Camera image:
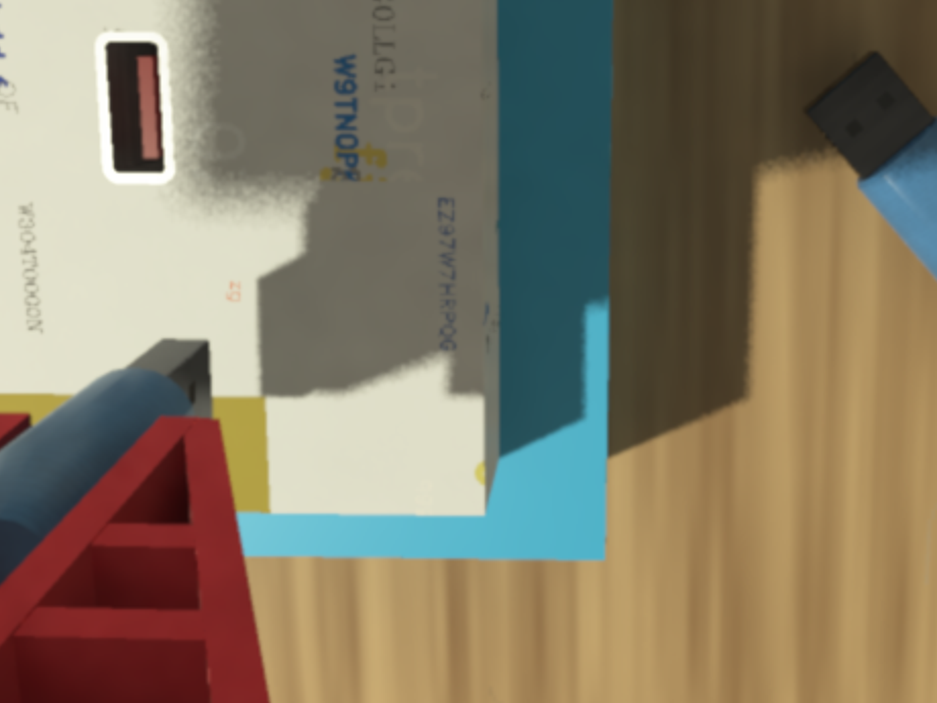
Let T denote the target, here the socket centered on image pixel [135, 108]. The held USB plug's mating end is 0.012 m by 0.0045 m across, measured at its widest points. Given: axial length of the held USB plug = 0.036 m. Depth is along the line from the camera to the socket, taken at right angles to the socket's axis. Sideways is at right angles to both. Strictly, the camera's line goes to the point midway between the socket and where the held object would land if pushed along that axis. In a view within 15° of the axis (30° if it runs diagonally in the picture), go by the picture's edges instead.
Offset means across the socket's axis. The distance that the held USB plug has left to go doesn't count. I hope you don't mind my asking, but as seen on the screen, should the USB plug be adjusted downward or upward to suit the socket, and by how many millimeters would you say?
Upward, 26 mm
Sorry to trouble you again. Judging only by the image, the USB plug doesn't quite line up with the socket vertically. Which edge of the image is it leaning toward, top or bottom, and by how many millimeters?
Bottom, 26 mm
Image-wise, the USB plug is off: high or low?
Low
